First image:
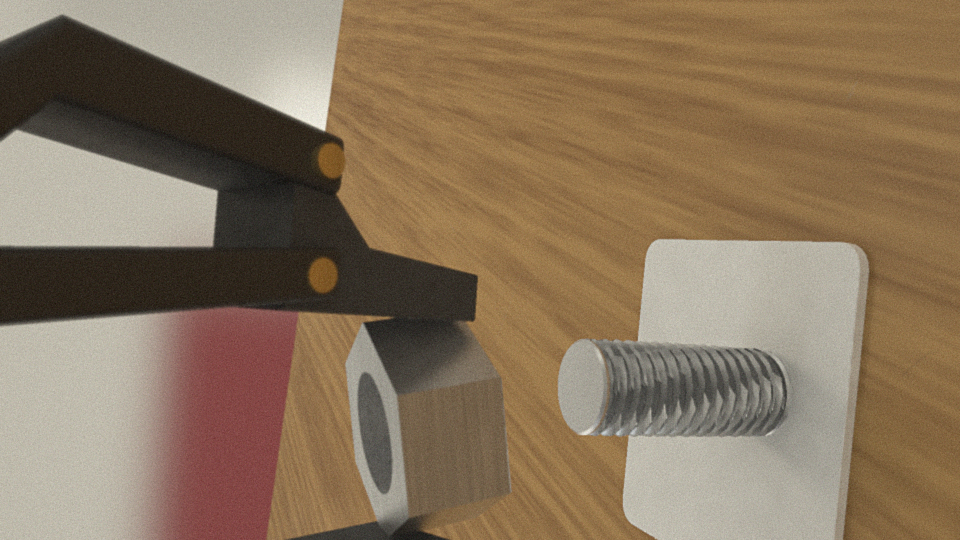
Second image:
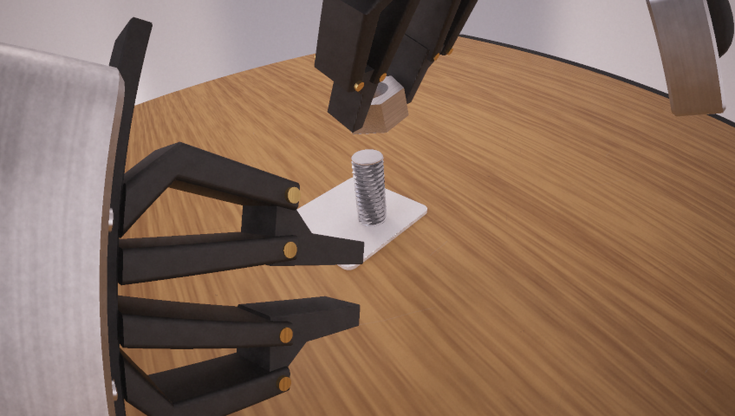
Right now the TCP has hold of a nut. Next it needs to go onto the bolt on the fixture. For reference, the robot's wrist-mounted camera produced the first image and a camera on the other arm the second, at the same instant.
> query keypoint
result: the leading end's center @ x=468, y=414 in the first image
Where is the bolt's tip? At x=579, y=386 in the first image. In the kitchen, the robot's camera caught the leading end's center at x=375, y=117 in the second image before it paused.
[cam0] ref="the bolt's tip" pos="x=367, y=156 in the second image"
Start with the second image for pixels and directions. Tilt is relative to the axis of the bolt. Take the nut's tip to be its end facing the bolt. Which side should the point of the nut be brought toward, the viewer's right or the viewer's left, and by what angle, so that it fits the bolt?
The viewer's left, 7.8°
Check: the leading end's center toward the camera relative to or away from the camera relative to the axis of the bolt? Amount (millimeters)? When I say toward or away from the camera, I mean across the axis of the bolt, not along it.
11.3 mm toward
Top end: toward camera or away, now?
toward
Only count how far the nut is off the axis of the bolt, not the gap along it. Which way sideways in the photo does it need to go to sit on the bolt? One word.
left
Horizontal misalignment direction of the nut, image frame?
right
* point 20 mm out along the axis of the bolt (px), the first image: x=488, y=383
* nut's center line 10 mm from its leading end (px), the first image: x=413, y=424
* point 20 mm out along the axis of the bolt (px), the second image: x=364, y=125
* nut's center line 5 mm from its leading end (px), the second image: x=373, y=109
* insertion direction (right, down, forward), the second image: [0.08, 0.82, 0.57]
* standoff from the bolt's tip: 28.9 mm
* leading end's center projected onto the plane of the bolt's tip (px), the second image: x=378, y=163
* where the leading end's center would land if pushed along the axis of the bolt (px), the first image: x=611, y=416
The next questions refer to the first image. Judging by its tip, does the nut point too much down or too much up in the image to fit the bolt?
up
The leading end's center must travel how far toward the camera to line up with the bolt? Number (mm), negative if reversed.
-11.9
